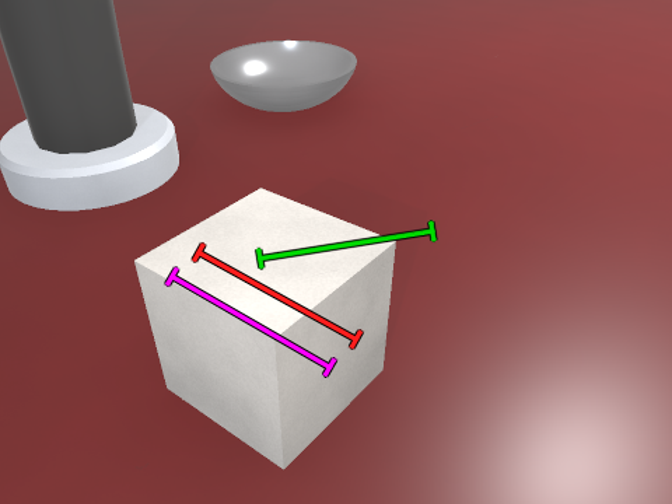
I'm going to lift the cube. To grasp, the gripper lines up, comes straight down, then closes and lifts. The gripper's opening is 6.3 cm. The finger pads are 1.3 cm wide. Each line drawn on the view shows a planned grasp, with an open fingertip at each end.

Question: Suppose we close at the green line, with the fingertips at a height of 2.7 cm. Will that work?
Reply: No.
